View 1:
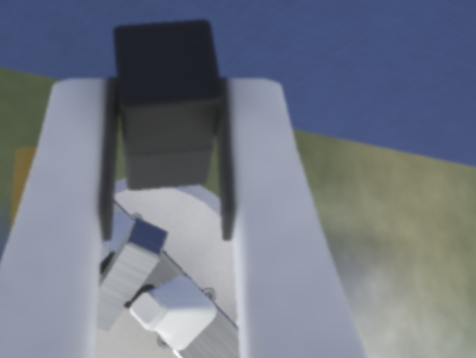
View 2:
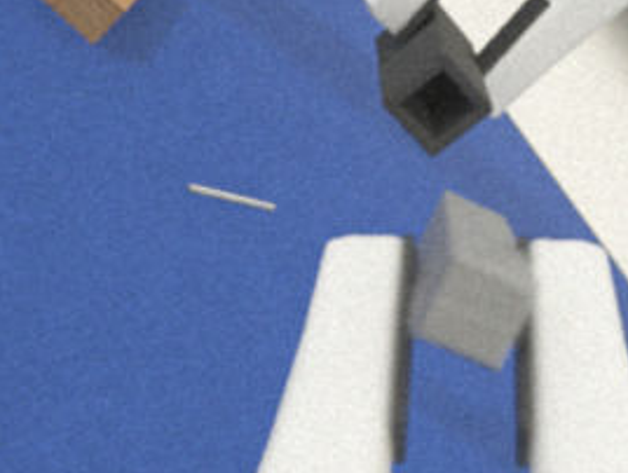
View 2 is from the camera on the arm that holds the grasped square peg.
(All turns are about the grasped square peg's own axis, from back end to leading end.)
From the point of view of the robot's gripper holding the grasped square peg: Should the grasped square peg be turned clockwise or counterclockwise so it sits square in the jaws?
counterclockwise
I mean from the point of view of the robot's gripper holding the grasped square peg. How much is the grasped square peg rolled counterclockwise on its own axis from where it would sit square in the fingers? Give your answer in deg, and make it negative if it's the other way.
-24
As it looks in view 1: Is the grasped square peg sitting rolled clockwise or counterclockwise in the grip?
counterclockwise
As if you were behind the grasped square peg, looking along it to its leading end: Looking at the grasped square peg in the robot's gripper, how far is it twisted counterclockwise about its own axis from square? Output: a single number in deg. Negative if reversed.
-24
